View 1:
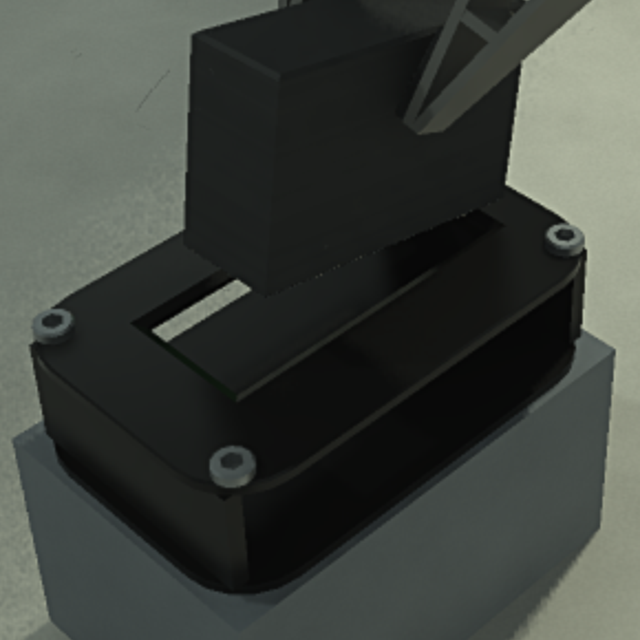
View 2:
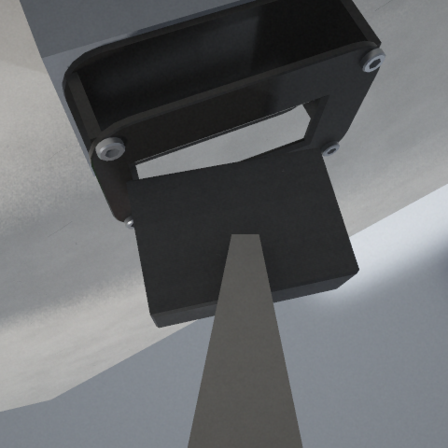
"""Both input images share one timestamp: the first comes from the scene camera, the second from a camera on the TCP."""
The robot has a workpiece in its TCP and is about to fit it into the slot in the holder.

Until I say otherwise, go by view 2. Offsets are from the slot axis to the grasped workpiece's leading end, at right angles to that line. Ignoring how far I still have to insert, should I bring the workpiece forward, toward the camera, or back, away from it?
I should bring it back.

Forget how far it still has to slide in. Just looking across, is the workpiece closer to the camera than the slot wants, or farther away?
closer

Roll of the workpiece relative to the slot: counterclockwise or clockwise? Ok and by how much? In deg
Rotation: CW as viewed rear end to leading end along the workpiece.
0°

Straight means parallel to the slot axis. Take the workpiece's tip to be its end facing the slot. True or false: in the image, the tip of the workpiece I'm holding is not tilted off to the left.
True
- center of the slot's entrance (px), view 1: x=324, y=272
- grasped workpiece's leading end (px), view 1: x=350, y=223
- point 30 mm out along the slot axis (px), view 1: x=316, y=116
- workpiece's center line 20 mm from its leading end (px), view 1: x=360, y=109
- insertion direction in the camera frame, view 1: [-0.01, 0.78, 0.62]
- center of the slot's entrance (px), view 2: x=230, y=153
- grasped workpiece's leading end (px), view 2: x=222, y=178
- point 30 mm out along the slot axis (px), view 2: x=276, y=243
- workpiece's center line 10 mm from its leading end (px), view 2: x=231, y=211
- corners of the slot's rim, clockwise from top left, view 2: x=136, y=165, x=322, y=100, x=306, y=142, x=145, y=201
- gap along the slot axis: 0.69 cm
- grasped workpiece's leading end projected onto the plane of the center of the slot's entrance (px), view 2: x=213, y=158
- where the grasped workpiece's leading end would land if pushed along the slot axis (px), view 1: x=351, y=257
